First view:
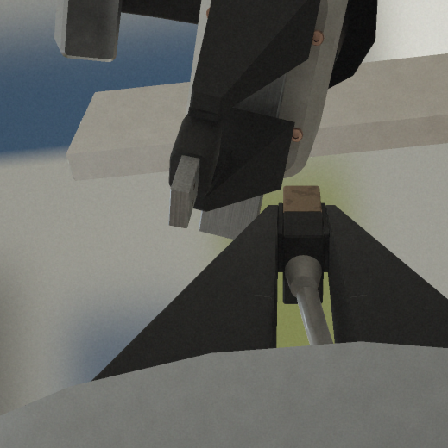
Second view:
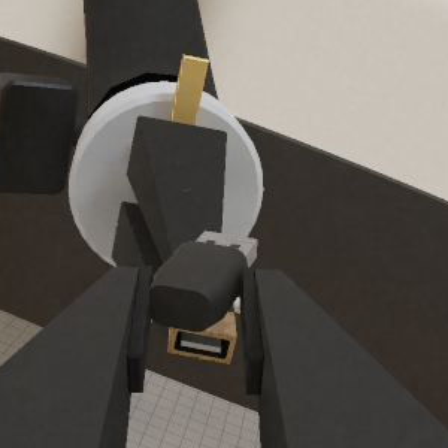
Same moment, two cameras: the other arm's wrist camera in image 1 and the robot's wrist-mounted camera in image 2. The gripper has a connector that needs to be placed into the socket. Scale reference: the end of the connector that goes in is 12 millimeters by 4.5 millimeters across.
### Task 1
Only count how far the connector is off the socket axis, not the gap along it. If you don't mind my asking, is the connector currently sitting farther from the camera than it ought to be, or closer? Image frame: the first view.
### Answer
farther
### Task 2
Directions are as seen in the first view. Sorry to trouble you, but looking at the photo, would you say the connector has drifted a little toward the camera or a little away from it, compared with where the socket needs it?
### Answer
away
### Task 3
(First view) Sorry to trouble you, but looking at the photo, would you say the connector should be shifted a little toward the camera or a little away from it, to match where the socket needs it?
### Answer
toward
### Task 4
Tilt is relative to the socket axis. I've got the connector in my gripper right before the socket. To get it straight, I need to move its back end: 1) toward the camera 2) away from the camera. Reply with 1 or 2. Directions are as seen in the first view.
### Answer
2
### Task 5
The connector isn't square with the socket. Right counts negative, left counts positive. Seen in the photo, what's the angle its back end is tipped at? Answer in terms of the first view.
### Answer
-4°
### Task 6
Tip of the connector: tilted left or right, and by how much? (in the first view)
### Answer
Left by 4°
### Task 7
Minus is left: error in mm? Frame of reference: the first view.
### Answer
-27.3 mm
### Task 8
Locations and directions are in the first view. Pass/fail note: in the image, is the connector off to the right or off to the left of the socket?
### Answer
Off to the left
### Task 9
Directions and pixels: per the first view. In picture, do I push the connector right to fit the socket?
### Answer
Yes
